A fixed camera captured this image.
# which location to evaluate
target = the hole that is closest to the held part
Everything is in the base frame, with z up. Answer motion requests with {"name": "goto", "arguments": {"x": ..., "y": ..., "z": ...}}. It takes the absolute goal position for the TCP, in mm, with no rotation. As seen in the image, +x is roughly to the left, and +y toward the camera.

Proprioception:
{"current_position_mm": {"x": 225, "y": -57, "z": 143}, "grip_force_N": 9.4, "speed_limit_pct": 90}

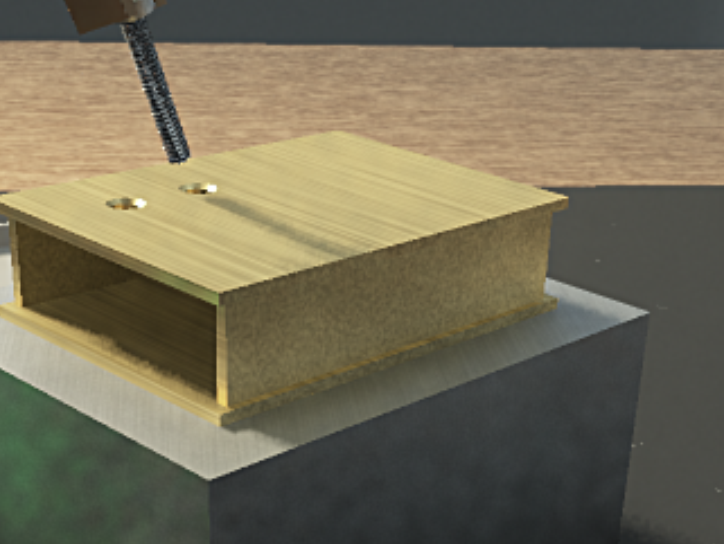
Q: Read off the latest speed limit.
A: 90%
